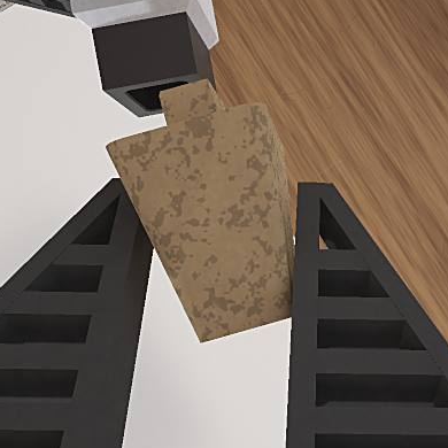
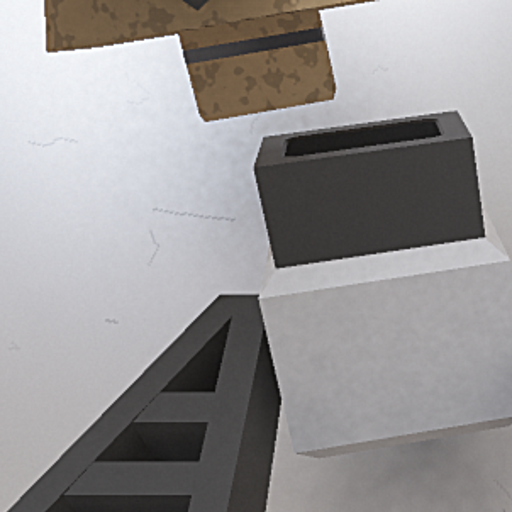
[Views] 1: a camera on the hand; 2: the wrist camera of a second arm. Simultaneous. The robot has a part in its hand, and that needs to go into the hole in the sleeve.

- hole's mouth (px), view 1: (165, 97)
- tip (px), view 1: (192, 96)
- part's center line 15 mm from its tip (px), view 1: (224, 213)
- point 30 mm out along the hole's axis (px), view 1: (206, 321)
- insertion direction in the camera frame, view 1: [-0.18, -0.98, 0.02]
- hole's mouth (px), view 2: (362, 136)
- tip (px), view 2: (272, 108)
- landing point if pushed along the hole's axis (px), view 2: (278, 137)
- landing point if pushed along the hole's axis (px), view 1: (188, 78)
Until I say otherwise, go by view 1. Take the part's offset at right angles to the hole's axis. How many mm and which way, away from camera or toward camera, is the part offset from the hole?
7 mm toward the camera.
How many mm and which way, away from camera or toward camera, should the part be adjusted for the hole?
7 mm away from the camera.
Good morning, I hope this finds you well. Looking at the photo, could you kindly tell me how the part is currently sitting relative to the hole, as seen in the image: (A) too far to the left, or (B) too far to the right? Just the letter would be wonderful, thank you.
B
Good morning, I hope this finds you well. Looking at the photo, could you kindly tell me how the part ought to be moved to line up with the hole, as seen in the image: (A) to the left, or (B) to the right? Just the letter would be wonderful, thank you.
A
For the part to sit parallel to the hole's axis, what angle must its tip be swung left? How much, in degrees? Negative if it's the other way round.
-5
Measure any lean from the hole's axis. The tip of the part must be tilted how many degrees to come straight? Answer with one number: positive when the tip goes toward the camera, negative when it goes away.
+3°
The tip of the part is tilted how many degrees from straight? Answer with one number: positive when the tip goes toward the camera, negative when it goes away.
-3°
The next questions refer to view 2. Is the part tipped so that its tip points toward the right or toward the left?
Its tip points toward the right.
